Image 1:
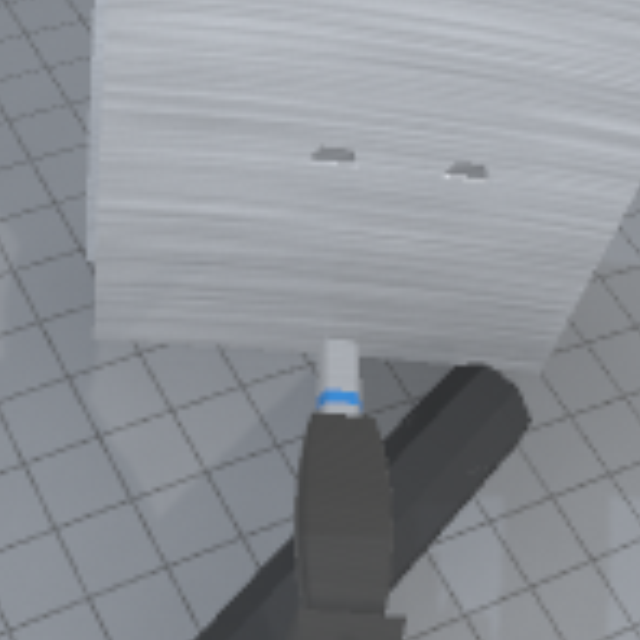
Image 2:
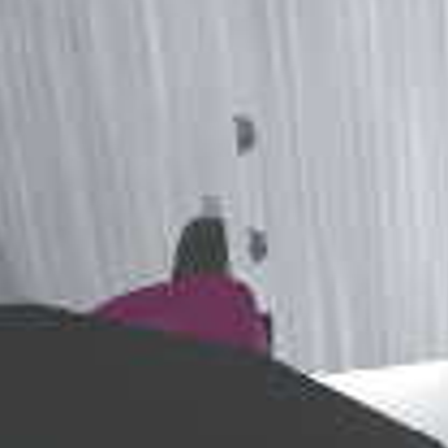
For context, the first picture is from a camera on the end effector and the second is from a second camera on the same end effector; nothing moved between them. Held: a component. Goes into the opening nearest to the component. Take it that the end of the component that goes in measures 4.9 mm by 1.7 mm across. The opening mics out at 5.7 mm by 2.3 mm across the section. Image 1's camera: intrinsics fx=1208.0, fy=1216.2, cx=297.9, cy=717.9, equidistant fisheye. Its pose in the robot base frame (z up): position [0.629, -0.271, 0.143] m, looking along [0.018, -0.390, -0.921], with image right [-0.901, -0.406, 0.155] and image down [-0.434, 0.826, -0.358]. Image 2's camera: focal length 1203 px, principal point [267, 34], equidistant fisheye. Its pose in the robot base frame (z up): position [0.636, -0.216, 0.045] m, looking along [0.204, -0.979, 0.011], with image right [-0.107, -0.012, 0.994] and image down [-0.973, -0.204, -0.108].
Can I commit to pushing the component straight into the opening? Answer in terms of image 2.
Not yet. Shift the component 4.3 mm right. Then slide it straight in.
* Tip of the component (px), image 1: [339, 344]
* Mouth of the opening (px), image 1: [334, 156]
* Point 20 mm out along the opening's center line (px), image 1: [343, 275]
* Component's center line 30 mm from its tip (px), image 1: [344, 584]
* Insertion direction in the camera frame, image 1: [-0.03, -0.93, 0.36]
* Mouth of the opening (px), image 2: [245, 134]
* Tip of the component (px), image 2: [213, 211]
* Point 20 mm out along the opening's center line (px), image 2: [248, 187]
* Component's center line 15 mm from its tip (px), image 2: [208, 263]
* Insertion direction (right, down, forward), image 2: [-0.04, -0.24, 0.97]
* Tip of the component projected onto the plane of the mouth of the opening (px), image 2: [214, 138]
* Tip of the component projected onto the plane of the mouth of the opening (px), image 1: [328, 181]
